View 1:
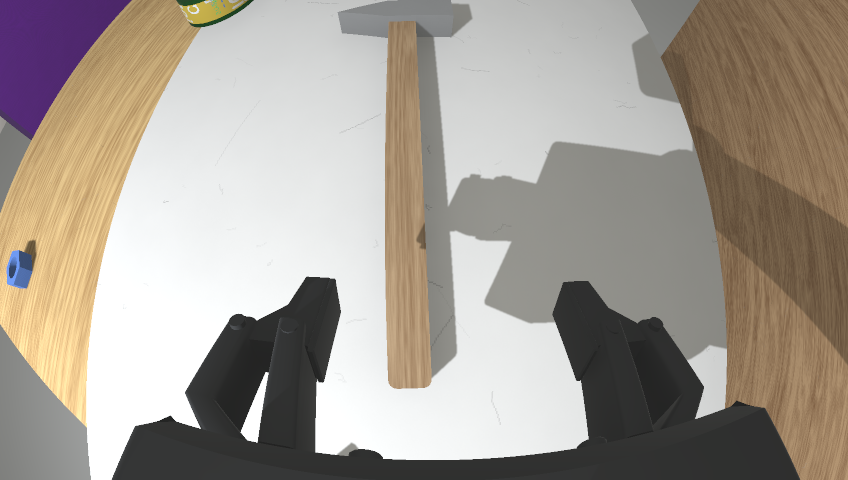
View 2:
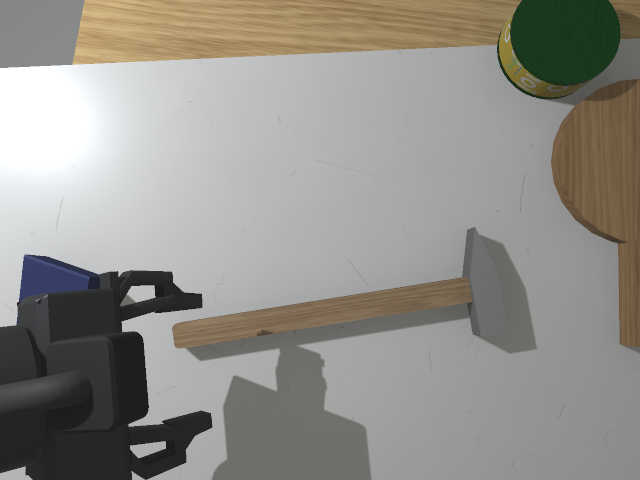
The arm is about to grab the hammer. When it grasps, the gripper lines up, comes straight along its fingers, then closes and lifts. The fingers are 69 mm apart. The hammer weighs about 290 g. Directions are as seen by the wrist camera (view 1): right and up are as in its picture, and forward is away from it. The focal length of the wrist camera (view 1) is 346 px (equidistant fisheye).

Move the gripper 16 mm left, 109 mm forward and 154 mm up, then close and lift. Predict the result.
It's held firmly, and lifts cleanly.

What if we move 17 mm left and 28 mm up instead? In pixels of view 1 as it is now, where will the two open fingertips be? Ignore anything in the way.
(286, 207) and (506, 211)

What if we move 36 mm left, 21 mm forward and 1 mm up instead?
(264, 280) and (442, 287)

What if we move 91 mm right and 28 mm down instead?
(608, 368) and (729, 346)

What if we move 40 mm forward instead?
(361, 280) and (522, 283)
